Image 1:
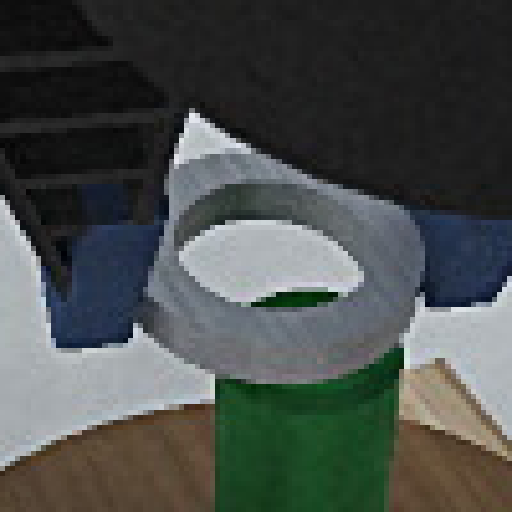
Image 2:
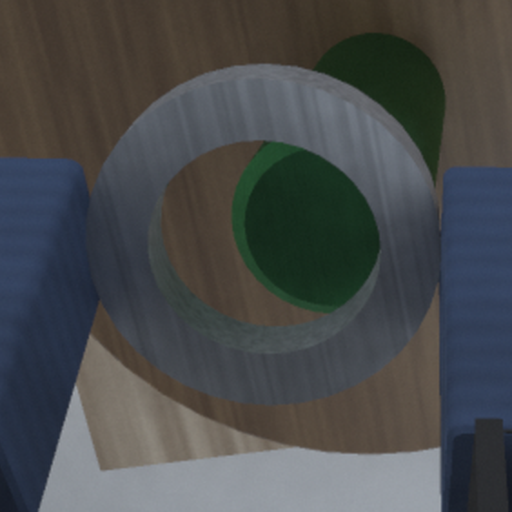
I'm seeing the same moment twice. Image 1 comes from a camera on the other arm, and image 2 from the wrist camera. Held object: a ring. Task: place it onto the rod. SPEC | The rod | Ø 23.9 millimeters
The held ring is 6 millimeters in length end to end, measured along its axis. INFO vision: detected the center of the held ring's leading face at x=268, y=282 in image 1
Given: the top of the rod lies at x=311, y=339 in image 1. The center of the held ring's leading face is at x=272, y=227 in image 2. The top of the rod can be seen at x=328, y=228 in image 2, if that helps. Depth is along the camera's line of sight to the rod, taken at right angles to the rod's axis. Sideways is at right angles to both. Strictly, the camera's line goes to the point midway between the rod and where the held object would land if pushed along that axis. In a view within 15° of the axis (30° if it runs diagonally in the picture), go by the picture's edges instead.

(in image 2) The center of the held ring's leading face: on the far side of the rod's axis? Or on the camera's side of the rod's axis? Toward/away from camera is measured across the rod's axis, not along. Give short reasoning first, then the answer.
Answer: Image 2: leading end at x=272, y=227, rod at x=328, y=228
Image 1: leading end at x=268, y=282, rod at x=311, y=339
Let g be the gap along the axis, d the offset away from image 2's camera, and s the offset to the right in image 2
s ≈ -5.9 mm
In image 2 it looks 2.1 mm out along the axis: 0.38 g + 0.92 d + 0.06 s = 2.1
In image 1 it looks 6.7 mm out along the axis: 0.76 g - 0.65 d - 0.05 s = 6.7
Solving: g = 7.9 mm, d = -0.6 mm
So: Camera's side
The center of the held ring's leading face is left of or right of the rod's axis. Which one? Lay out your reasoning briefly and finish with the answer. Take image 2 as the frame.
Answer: Leading end at x=272, y=227, rod at x=328, y=228
Gap along the axis ≈ 8.0 mm
Pushed straight on, it lands at x=284, y=203
Its miss has a component of 50.0 px left
Scale that way ≈ 8.53 px/mm
Offset = 50.0 / 8.53 = 5.9 mm
So: Left
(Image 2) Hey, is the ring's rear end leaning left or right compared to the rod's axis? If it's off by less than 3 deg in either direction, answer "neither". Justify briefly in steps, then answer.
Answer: Leading end at x=272, y=227
10 mm back along its center line: x=259, y=265
If it were straight, that would be at x=254, y=262
The difference has a component of 6.7 px right
At about 9.88 px/mm, that's 6.7 / 9.88 = 0.7 mm
Its rear end leans asin(0.7 / 10) = 4° that way, so its leading end points left
So: Right
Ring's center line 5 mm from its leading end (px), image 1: x=272, y=251
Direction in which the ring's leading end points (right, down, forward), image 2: [-0.02, -0.33, 0.94]
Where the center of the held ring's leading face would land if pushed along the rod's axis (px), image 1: x=266, y=331
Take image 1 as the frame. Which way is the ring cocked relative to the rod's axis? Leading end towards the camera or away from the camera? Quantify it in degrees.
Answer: Away, 1 deg
